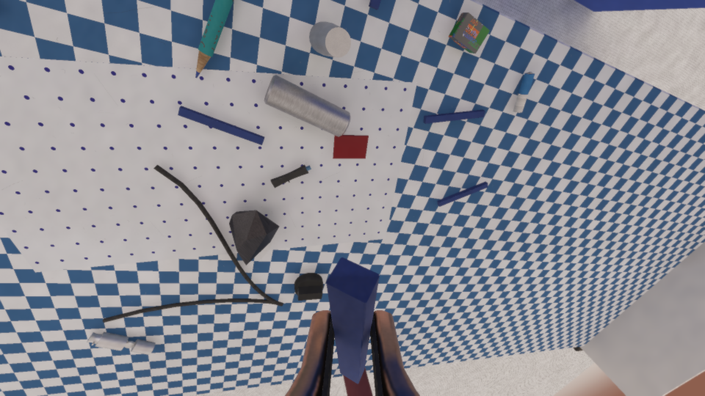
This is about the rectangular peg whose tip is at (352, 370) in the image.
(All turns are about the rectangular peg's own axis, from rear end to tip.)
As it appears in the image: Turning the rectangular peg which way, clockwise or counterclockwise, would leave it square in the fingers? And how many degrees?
Counterclockwise, 27°
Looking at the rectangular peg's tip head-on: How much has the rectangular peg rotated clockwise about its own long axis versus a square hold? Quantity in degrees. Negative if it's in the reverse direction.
-27
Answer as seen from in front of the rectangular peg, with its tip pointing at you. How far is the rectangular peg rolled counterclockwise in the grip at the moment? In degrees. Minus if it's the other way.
27
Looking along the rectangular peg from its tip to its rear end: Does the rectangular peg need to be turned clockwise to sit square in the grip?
Yes
